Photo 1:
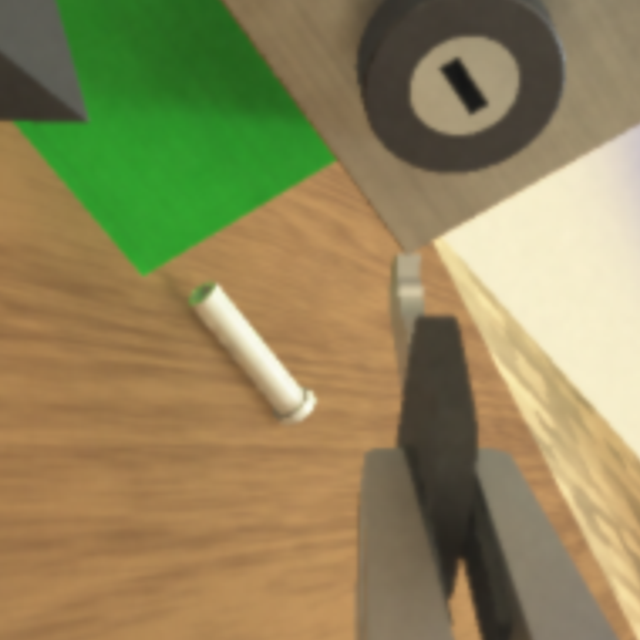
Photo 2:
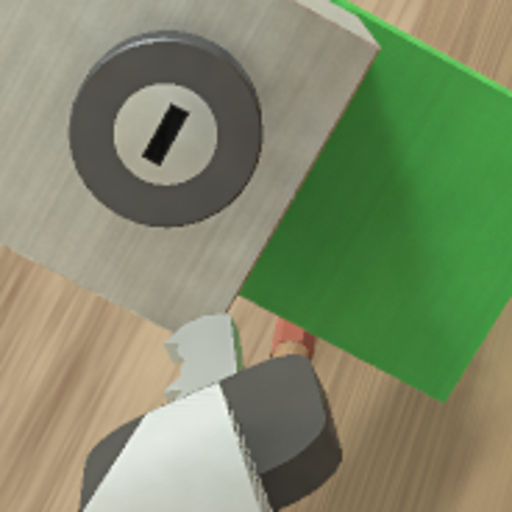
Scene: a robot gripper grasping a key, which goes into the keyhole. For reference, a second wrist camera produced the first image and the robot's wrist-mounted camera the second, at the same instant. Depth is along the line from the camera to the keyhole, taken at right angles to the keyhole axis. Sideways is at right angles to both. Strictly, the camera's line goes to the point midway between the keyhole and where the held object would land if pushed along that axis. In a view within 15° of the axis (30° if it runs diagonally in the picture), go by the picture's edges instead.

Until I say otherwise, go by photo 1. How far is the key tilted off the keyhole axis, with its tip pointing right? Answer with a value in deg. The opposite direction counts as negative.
2
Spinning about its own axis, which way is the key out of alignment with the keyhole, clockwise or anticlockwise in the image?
It's out clockwise.
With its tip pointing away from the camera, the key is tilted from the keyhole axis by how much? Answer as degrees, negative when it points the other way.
-1
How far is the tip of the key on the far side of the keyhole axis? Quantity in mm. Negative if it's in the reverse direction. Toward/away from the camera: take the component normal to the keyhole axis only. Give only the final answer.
-5.2
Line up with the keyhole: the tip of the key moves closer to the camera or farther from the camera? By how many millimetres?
farther, 5.2 mm
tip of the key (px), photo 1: (402,266)
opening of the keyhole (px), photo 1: (464,86)
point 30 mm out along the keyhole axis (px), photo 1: (503,202)
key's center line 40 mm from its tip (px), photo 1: (441,509)
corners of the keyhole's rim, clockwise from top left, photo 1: (438,67), (458,55), (489,104), (470,116)
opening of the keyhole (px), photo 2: (165,134)
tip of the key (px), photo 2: (199,329)
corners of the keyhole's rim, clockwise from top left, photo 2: (171,102), (190,112), (160,166), (141,156)
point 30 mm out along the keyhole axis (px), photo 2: (154,184)
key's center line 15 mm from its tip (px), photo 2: (202,381)
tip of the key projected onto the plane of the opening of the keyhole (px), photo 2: (205,223)
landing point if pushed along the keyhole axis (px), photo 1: (360,82)
